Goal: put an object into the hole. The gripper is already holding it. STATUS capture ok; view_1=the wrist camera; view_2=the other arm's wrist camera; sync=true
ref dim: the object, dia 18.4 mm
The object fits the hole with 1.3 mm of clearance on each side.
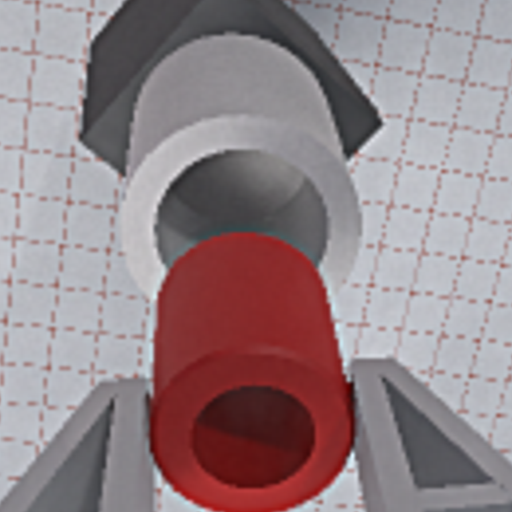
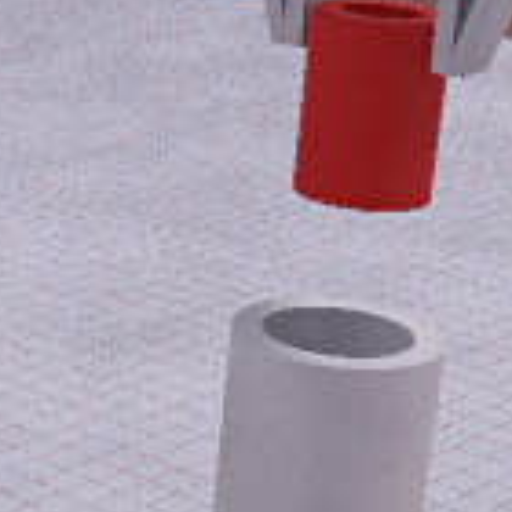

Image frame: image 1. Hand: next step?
It's lined up and straight, so slide it straight in.
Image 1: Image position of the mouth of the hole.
(242, 232)
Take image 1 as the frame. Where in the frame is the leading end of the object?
(243, 311)
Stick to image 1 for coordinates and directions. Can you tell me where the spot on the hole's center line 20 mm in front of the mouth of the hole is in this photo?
(249, 308)
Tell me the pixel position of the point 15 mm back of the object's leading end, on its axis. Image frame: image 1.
(249, 385)
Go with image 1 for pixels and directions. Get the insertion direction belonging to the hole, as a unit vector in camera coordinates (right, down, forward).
[-0.12, -0.50, 0.86]
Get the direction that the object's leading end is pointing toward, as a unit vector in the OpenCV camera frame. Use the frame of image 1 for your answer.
[-0.12, -0.50, 0.86]
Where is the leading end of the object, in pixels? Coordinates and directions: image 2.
(361, 193)
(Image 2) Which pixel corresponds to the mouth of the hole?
(338, 331)
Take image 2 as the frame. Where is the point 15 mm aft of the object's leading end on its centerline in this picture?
(374, 81)
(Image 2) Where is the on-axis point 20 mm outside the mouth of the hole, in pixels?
(355, 188)
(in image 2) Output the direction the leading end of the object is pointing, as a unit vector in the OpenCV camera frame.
[-0.08, 0.94, 0.34]
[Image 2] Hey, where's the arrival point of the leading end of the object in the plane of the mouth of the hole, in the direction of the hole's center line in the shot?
(345, 331)
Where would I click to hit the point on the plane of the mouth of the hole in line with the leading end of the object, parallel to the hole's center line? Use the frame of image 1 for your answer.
(237, 237)
